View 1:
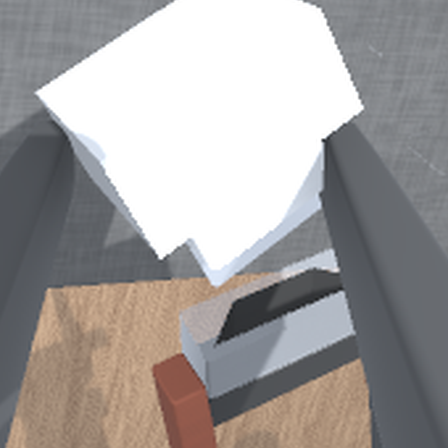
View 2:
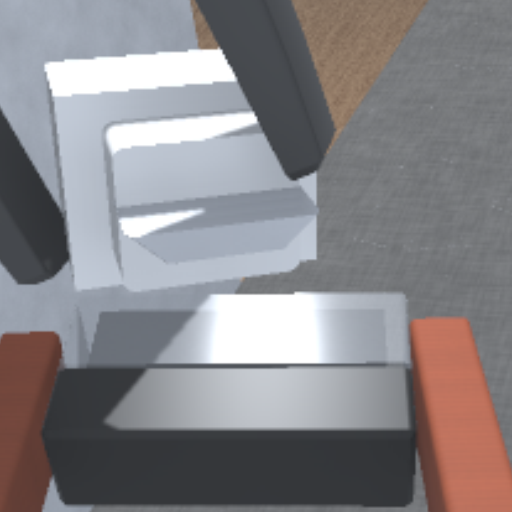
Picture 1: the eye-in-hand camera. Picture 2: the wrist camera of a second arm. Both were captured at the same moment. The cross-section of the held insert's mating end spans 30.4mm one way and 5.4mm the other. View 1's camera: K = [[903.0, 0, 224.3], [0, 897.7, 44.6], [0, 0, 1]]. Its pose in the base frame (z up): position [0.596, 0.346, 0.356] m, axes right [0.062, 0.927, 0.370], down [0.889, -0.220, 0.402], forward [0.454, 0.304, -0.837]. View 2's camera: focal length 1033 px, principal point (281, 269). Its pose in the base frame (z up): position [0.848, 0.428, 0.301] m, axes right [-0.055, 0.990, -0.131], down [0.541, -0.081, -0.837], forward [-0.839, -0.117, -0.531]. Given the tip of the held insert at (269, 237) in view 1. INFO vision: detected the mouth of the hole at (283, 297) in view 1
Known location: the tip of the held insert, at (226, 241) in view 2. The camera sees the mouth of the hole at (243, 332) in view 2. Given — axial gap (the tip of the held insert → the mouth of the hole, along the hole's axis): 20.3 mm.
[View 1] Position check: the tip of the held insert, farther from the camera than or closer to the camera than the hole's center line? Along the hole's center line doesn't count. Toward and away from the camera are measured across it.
closer
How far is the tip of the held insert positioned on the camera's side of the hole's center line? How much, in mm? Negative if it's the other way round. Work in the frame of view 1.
1.8
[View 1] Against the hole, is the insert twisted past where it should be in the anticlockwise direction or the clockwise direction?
anticlockwise
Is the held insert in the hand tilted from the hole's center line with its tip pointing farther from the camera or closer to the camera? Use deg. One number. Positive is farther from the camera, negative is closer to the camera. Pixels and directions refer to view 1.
-2
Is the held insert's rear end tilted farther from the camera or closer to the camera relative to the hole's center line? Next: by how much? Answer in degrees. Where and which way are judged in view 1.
2 degrees farther
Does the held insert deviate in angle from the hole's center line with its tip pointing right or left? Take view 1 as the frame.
right
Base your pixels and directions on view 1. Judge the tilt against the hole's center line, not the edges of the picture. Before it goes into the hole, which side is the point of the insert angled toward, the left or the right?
It's angled toward the right.
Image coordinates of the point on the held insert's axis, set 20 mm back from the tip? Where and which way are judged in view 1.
(230, 165)
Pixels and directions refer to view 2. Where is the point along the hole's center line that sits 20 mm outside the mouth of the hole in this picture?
(252, 240)
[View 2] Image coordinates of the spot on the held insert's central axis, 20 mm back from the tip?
(200, 194)
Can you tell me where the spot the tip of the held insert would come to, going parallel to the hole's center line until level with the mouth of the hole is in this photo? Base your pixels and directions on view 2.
(215, 334)
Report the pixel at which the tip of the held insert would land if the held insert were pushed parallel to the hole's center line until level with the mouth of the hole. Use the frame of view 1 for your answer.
(267, 303)
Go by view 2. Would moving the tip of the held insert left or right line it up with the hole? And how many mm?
3.8 mm right
